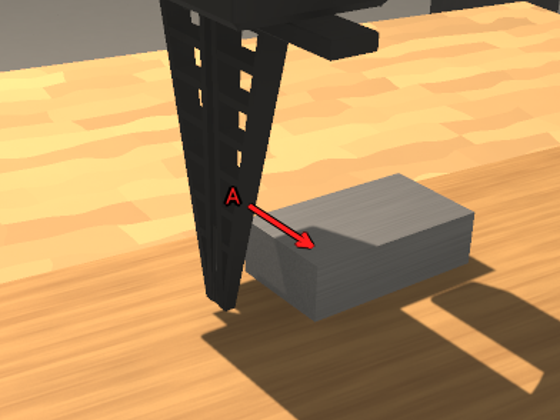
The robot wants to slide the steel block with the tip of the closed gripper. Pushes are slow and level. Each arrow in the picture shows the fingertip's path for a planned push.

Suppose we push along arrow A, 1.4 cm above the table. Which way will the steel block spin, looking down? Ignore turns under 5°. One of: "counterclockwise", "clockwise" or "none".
counterclockwise
